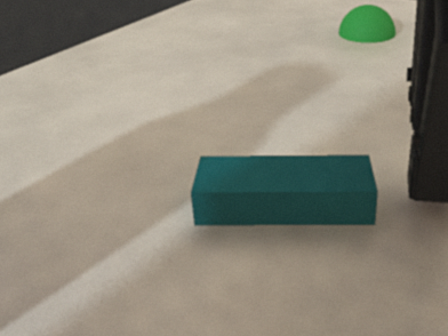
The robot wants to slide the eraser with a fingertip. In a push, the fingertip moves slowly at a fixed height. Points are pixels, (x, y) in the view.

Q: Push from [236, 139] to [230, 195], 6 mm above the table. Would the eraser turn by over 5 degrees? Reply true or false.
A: true
